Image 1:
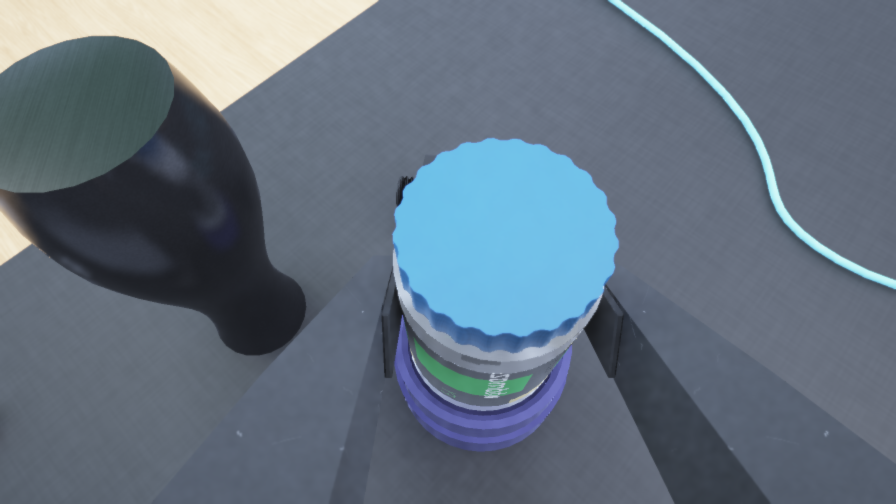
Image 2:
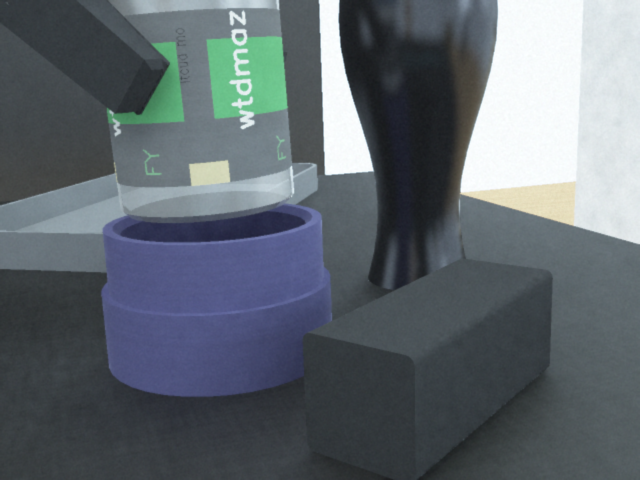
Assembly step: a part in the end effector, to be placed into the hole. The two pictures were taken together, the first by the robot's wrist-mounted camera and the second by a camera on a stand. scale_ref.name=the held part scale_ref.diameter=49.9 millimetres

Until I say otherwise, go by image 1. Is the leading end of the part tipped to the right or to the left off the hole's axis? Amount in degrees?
2° left

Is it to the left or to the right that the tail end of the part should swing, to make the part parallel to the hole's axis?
Left

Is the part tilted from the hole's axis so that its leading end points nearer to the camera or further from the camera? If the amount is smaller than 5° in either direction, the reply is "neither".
neither

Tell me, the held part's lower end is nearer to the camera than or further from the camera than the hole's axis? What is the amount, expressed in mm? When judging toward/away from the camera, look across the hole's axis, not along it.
1.6 mm nearer

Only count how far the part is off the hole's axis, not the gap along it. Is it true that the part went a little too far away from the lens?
No

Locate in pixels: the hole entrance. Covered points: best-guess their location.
(482, 336)

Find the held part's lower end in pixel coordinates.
(481, 337)

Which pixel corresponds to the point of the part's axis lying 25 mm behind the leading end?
(487, 312)

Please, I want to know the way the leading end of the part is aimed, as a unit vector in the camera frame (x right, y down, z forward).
[0.00, 0.44, 0.90]

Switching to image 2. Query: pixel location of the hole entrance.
(213, 220)

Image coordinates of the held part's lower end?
(209, 205)

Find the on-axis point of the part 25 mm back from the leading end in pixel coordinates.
(199, 118)

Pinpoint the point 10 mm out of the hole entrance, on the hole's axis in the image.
(211, 186)

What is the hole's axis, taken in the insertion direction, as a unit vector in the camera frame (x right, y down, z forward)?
[0.04, 0.97, 0.22]

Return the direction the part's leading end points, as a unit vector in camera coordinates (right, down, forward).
[0.07, 0.97, 0.23]

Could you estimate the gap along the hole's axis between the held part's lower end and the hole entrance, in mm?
4.2

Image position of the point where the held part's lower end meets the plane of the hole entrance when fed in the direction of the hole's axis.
(210, 219)

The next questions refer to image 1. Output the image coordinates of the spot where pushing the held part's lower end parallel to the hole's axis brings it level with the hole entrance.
(481, 341)

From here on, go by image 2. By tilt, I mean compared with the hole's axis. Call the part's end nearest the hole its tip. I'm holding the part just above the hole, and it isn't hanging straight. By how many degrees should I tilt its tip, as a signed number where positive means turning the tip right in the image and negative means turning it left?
-2°

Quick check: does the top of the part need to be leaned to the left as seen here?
No.
